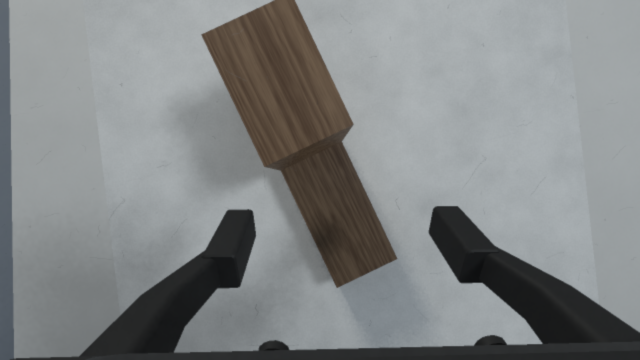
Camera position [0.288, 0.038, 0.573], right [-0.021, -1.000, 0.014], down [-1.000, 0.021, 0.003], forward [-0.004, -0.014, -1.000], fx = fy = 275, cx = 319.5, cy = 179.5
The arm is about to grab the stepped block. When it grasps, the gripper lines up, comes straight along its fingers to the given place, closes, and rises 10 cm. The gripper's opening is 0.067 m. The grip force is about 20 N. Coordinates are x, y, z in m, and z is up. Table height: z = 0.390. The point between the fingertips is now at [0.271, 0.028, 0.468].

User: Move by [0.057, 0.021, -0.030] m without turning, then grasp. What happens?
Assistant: It's held firmly, and lifts cleanly.
